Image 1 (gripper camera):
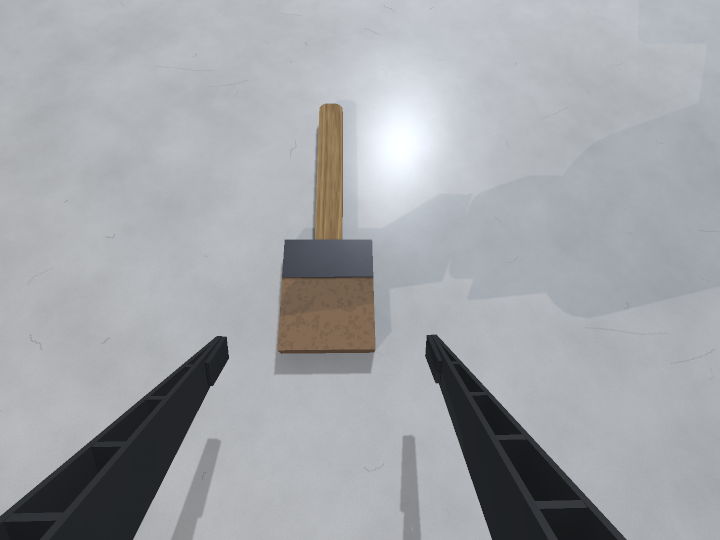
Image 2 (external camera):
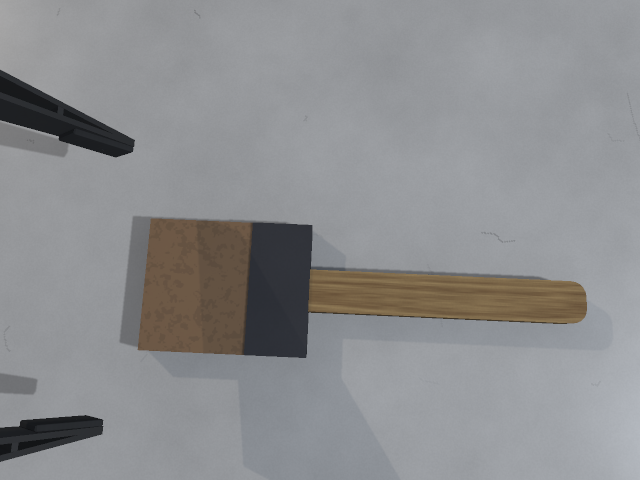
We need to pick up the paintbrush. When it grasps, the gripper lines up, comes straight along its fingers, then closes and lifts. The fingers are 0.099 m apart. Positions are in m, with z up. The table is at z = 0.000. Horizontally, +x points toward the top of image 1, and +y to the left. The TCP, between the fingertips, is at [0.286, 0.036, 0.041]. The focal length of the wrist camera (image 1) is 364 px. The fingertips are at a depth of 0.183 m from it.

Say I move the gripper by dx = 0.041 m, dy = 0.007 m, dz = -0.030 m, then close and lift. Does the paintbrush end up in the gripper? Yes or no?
Yes

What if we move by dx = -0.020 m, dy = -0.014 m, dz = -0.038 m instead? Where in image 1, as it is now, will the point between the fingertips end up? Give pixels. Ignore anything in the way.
[354, 393]
